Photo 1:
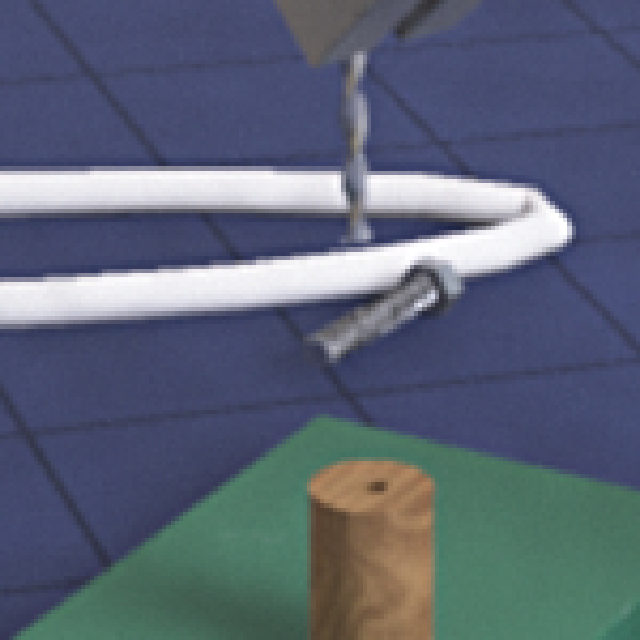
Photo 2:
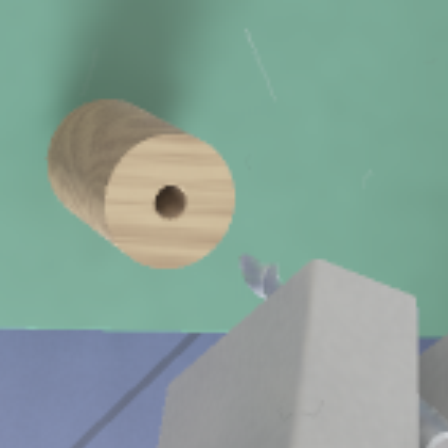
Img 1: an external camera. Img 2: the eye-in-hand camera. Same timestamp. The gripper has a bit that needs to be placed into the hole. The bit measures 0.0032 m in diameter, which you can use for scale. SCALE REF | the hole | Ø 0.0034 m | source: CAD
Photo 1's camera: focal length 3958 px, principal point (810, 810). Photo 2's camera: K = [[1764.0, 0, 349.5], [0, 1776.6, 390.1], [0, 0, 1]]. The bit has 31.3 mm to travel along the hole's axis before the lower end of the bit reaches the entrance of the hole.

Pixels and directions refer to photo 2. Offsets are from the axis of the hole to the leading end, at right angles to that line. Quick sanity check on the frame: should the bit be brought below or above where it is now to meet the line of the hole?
Below
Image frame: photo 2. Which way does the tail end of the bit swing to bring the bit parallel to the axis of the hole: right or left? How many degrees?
right, 6°
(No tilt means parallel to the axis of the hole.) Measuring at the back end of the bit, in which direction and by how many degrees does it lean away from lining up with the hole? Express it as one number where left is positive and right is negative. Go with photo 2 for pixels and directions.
+6°
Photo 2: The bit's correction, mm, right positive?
3 mm
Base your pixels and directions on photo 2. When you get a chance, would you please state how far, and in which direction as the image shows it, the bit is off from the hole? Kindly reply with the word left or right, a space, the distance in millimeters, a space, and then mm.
left 3 mm
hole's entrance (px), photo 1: (371, 486)
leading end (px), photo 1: (357, 239)
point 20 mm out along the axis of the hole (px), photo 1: (372, 325)
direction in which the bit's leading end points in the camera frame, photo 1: [-0.03, 0.81, 0.58]
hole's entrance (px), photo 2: (170, 202)
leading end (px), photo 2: (253, 266)
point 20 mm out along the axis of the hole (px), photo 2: (237, 244)
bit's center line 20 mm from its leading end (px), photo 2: (318, 329)
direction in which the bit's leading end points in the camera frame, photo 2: [-0.30, -0.31, 0.90]
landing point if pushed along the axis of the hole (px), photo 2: (146, 196)
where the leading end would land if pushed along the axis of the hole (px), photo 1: (357, 494)
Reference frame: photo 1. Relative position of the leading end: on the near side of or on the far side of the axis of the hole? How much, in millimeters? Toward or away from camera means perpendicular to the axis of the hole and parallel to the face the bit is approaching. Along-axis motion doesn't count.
near side, 2 mm
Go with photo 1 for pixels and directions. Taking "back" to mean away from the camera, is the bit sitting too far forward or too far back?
too far forward
